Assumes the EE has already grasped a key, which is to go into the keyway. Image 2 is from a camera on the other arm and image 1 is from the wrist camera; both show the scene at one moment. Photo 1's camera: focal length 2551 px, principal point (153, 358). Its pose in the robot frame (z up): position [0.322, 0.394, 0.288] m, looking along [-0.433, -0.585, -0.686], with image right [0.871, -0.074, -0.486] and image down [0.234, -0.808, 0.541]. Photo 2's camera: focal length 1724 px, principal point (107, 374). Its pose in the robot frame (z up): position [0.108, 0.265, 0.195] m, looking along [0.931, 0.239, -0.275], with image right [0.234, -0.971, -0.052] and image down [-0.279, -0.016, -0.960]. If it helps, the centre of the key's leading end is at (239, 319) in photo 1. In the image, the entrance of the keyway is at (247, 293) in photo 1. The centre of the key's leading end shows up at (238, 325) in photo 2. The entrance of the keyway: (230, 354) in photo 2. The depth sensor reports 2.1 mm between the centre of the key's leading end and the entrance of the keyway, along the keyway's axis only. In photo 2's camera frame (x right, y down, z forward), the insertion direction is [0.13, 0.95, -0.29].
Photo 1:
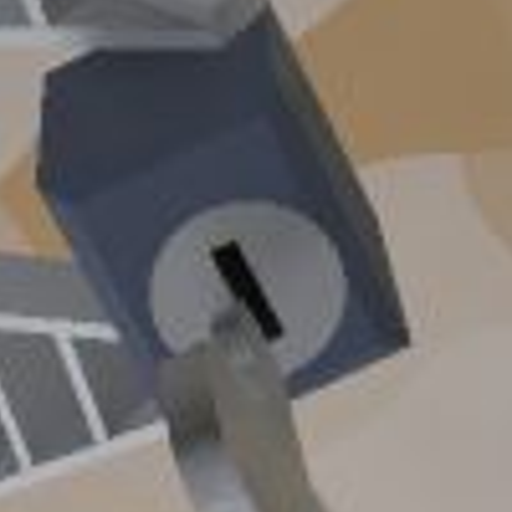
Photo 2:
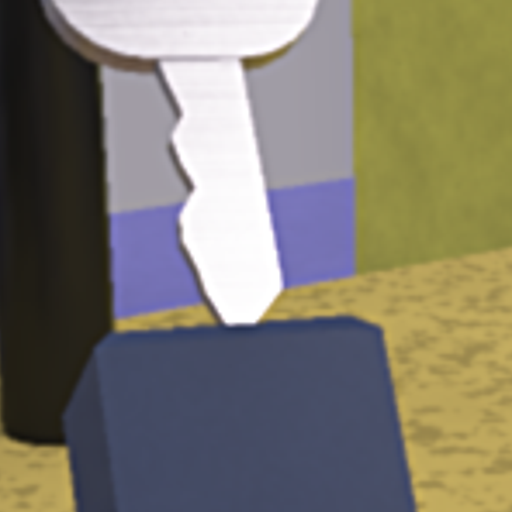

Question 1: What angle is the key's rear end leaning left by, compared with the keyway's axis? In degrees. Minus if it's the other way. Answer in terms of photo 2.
0.4
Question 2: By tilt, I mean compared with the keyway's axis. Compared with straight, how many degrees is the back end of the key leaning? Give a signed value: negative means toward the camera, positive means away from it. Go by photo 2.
+2.2°
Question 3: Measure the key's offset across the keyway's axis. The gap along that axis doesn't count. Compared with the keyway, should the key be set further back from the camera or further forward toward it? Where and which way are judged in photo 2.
Further back
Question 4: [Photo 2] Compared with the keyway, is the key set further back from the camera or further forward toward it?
Further forward
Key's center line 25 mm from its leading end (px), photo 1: (273, 468)
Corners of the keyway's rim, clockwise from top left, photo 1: (208, 251), (235, 238), (286, 334), (259, 347)
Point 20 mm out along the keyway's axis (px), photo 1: (263, 409)
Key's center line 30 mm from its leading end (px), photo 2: (185, 21)
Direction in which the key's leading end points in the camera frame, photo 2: [0.13, 0.94, -0.33]
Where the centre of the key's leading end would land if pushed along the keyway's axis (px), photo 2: (241, 349)
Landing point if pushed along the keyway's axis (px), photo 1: (238, 308)
